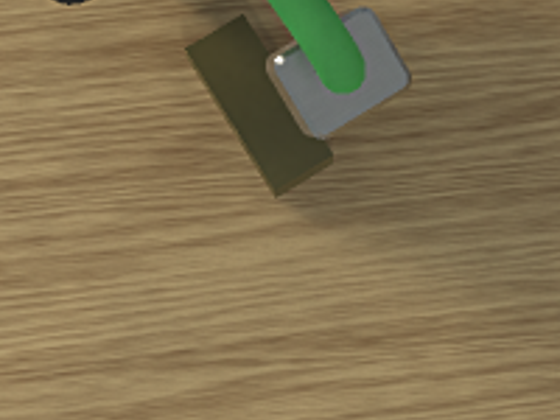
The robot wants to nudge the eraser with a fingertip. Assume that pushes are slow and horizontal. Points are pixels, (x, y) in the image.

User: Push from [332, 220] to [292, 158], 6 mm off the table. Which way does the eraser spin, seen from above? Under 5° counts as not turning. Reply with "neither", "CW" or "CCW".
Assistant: neither
